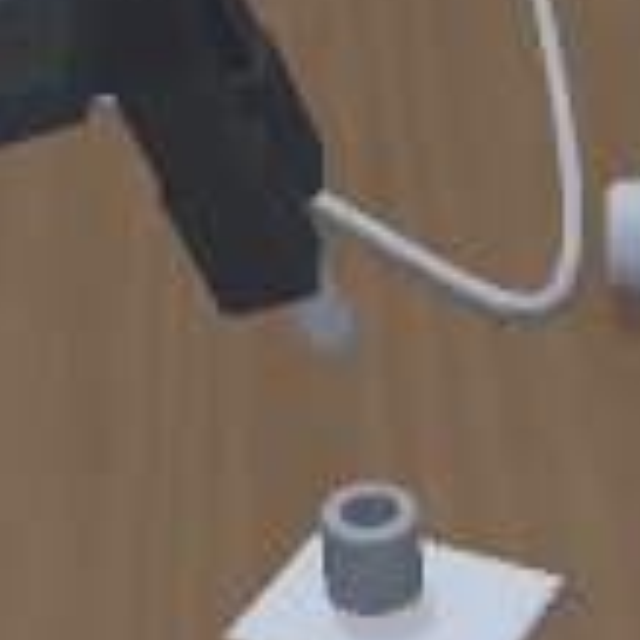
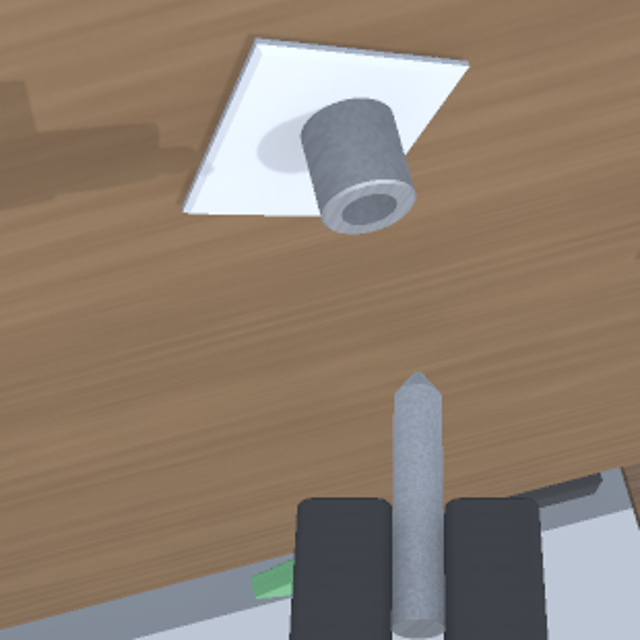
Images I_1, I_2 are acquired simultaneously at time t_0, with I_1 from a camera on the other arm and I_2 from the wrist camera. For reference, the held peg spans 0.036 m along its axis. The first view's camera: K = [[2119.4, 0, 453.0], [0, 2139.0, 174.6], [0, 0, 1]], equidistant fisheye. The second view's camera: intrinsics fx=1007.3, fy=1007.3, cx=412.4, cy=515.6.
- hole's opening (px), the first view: [369, 510]
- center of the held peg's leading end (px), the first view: [339, 347]
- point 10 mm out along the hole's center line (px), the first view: [366, 450]
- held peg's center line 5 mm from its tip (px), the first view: [326, 321]
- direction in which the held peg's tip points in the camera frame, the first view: [0.30, 0.71, 0.64]
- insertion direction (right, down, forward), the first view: [0.03, 0.89, 0.46]
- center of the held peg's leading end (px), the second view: [417, 374]
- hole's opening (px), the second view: [369, 209]
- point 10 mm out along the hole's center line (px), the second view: [386, 273]
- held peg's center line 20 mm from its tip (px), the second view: [418, 506]
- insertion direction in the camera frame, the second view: [-0.25, -0.95, 0.19]
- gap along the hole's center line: 26.2 mm
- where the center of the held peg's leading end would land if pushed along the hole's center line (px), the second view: [370, 199]
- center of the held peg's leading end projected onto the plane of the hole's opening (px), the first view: [350, 510]

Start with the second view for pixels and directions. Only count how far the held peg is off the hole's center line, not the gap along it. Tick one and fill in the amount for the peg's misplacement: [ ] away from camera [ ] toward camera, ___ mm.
Toward camera, 2.6 mm

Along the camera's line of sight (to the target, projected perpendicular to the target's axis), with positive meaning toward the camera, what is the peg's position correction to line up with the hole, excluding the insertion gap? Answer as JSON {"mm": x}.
{"mm": -2.6}

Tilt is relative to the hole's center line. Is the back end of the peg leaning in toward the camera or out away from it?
toward
